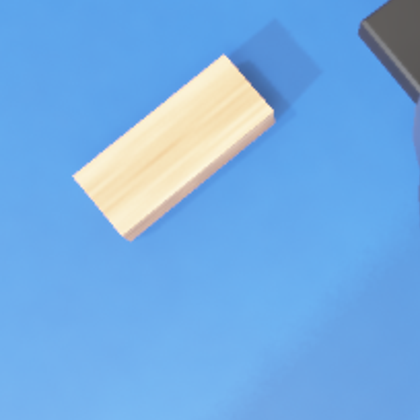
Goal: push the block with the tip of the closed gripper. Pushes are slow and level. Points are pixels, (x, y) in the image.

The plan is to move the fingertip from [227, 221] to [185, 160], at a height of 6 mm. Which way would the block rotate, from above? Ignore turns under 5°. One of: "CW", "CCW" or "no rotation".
no rotation
